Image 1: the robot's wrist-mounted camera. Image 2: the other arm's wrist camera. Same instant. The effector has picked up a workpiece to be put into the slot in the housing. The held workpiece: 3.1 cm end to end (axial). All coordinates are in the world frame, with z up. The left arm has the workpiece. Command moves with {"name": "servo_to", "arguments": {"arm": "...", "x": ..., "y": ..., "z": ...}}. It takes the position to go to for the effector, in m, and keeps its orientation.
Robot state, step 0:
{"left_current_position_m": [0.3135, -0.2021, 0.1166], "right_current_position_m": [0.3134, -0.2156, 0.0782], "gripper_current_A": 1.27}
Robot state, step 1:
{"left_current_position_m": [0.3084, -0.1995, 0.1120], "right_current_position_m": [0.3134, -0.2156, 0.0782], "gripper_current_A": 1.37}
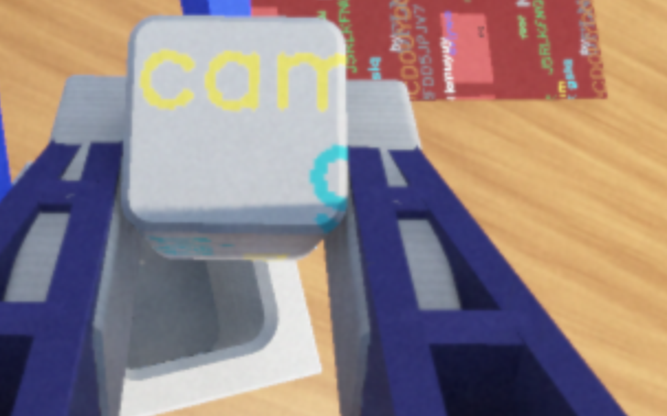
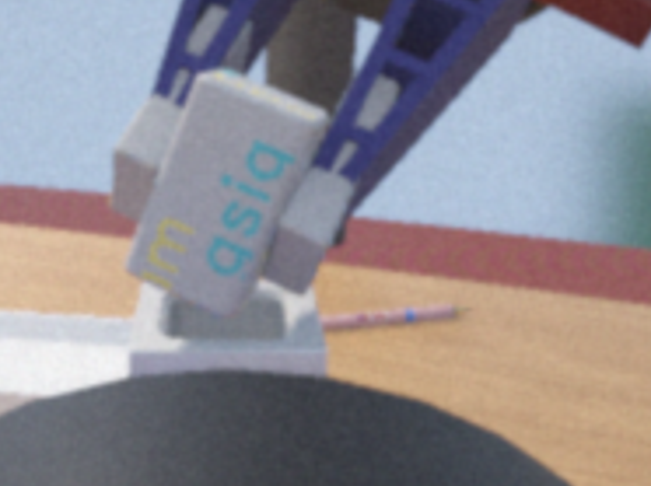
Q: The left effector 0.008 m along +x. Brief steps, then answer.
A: Now at [0.3084, -0.1995, 0.1120]
Move by [0.0080, 0.0000, 0.0000]
x: 0.3084 + 0.0080 = 0.3164
y: -0.1995 + 0.0000 = -0.1995
z: 0.1120 + 0.0000 = 0.1120
Final answer: {"name": "servo_to", "arguments": {"arm": "left", "x": 0.3164, "y": -0.1995, "z": 0.1120}}
